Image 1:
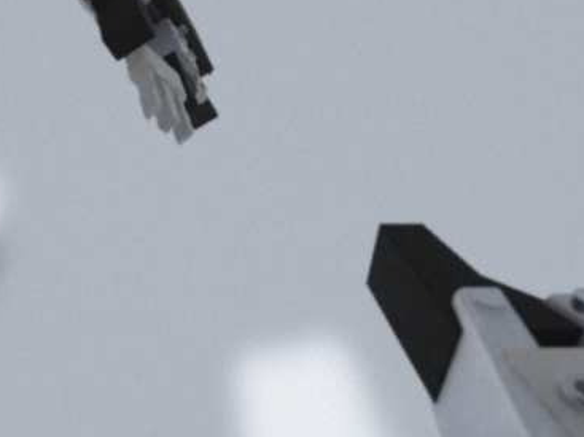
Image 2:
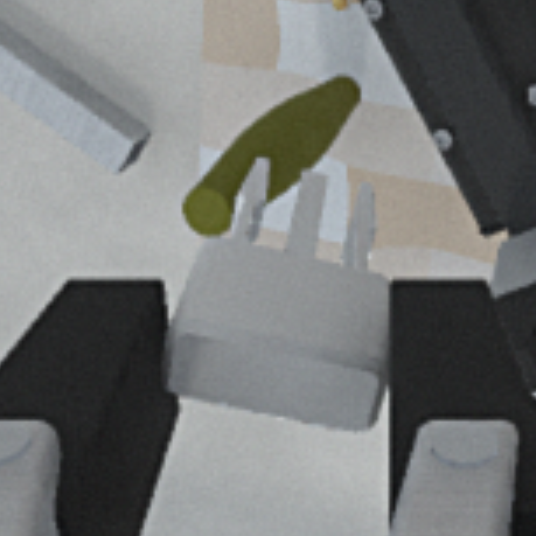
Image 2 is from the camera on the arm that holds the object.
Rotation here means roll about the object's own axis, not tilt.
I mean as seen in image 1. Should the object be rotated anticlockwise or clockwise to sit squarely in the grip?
Clockwise
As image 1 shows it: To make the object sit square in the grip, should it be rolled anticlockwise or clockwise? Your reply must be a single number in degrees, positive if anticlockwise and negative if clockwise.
-14.4
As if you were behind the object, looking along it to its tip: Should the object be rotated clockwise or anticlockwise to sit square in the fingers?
Anticlockwise
